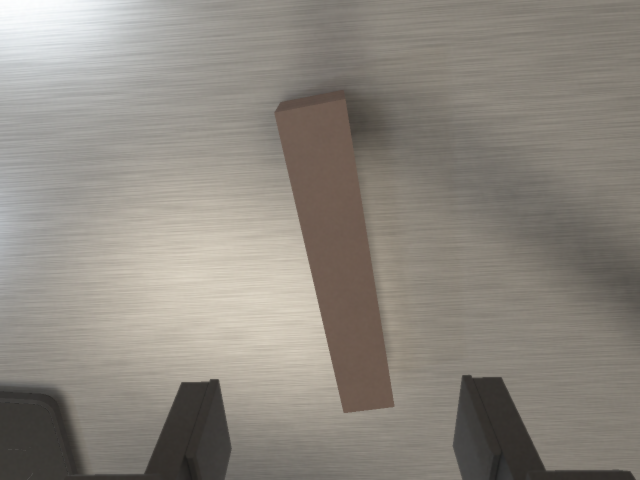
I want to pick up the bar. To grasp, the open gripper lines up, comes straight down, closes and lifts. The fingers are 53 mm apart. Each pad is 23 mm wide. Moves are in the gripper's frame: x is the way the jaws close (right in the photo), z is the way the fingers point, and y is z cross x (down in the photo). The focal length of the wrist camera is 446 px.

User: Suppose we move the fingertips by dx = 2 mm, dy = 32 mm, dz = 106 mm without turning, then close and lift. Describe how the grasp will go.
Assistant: The fingers miss it, and close on air.

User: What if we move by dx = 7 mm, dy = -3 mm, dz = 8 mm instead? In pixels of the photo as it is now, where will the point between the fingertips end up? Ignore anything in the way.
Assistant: (368, 379)

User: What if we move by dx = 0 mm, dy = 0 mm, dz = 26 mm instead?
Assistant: (338, 338)

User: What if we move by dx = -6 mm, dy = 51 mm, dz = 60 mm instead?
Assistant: (324, 386)

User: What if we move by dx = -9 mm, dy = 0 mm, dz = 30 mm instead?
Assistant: (305, 331)

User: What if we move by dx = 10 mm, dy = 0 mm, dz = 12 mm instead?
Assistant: (379, 374)

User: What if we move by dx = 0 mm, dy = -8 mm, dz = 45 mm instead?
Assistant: (336, 279)
